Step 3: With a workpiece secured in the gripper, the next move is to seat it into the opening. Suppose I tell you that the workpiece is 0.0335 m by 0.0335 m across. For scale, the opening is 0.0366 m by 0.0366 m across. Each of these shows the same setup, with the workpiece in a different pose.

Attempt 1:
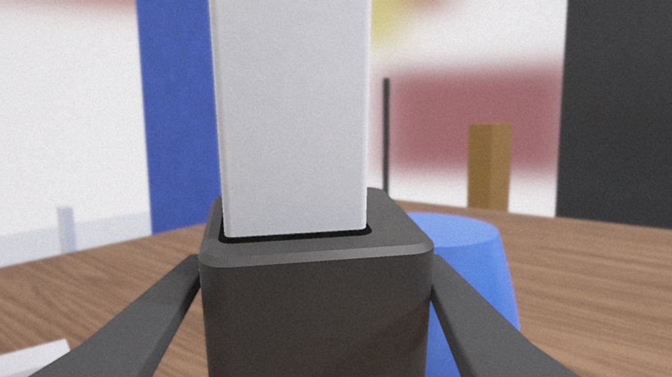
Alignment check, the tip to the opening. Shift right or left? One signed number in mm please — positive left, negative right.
0.0
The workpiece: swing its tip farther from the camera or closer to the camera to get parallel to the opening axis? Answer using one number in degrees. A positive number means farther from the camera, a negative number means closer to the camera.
0
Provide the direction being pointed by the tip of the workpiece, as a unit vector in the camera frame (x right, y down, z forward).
[0.00, 0.96, 0.28]

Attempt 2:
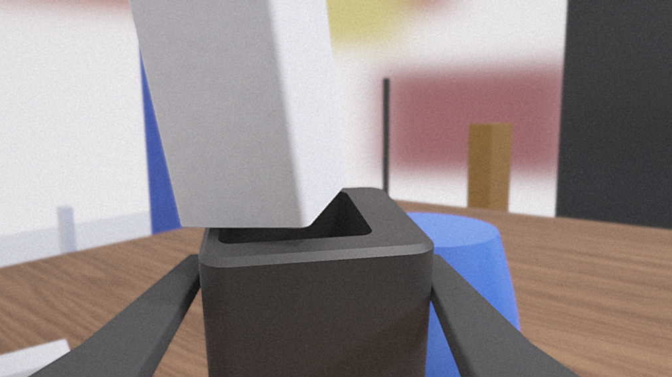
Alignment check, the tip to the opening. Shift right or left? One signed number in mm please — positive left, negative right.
-5.5
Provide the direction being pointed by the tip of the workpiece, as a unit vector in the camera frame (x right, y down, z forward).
[0.12, 0.95, 0.29]

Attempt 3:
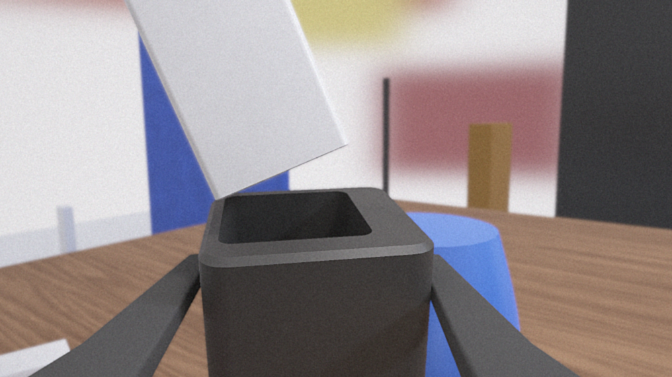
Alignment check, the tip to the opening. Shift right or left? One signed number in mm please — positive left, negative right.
-1.9
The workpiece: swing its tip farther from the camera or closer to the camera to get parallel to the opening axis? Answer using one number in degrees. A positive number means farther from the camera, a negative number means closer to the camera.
11
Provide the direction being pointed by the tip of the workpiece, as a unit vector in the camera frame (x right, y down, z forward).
[0.39, 0.91, 0.12]
